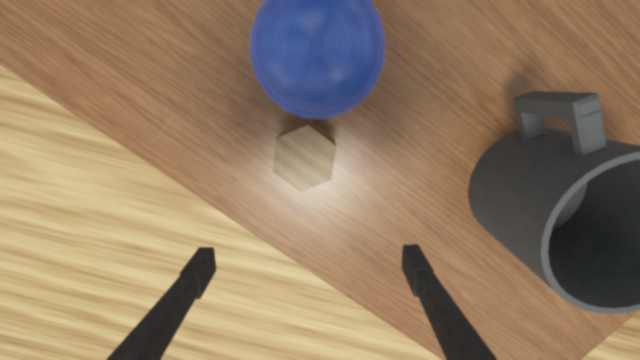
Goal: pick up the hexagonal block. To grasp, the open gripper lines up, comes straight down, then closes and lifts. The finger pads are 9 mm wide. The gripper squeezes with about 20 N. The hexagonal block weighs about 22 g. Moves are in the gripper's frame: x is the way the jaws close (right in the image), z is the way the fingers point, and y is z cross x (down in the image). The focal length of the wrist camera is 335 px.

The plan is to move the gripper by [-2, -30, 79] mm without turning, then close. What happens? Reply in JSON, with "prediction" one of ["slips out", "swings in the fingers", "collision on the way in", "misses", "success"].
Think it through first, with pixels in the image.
Open fingertips: [244, 155] and [371, 153]
Their height above the table: 25 mm
Way in: clear.
The fingers overlap it by 4 mm from their tips.
Width at the pads: 38 mm
Once gripped, the pads press on it about 5° from head-on.
Weight: about 22 g
Center of mass: [305, 154], 2 mm horizontally from the middle of where it's gripped
The pads can hold that.
Answer: {"prediction": "success"}

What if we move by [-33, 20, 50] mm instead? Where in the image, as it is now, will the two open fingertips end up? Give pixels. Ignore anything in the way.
[189, 247] and [325, 245]

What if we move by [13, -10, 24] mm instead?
[254, 216] and [417, 214]

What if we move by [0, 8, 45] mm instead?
[241, 232] and [382, 230]

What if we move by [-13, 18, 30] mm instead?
[212, 261] and [363, 260]

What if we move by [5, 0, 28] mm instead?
[240, 232] and [398, 230]

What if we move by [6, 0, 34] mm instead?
[245, 227] and [397, 225]

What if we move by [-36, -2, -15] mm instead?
[112, 274] and [318, 271]

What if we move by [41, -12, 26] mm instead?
[311, 211] and [473, 209]
